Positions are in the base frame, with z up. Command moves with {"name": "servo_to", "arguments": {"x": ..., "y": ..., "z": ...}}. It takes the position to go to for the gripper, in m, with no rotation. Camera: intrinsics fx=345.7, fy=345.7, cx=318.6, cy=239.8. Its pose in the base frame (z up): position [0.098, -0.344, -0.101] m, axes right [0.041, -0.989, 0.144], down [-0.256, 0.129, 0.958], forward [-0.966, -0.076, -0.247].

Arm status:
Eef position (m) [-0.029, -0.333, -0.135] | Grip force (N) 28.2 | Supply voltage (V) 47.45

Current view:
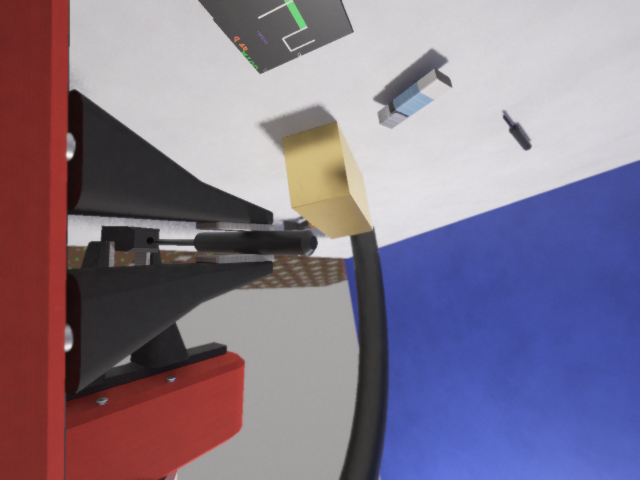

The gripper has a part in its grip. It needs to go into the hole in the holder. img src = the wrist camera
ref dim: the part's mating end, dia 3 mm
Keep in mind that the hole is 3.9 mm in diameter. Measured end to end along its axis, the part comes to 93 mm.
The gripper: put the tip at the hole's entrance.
{"name": "servo_to", "arguments": {"x": -0.036, "y": -0.328, "z": -0.138}}
